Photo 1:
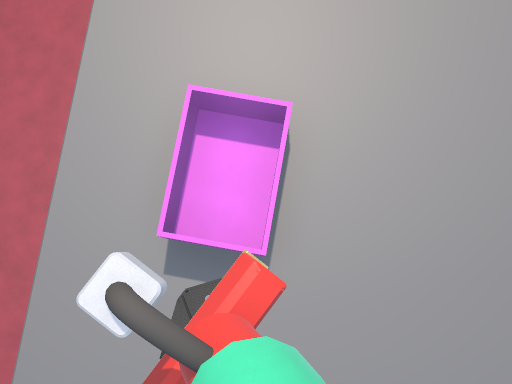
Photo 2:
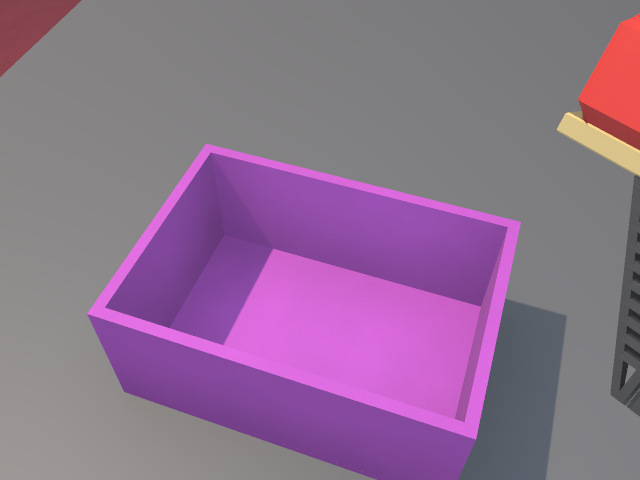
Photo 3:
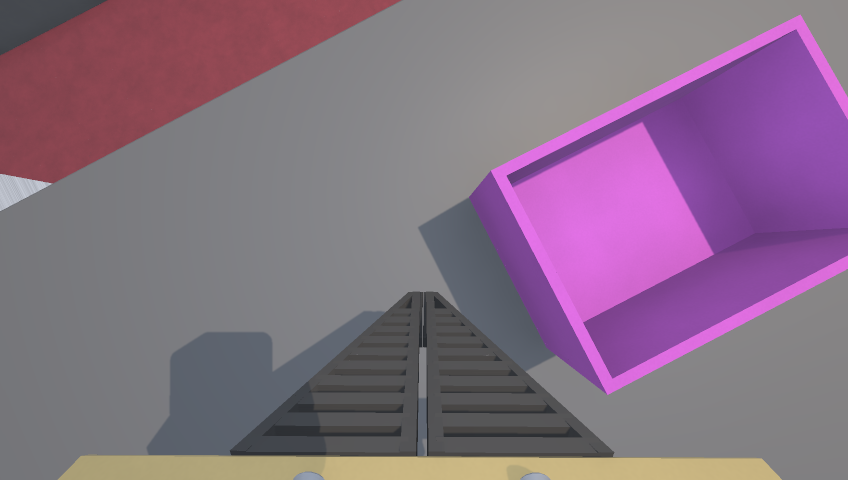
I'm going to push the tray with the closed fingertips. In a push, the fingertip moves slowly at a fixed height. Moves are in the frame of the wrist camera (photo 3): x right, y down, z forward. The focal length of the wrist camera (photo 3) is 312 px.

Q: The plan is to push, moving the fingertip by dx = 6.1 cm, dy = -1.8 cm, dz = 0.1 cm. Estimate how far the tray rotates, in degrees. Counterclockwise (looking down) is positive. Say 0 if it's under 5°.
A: 0
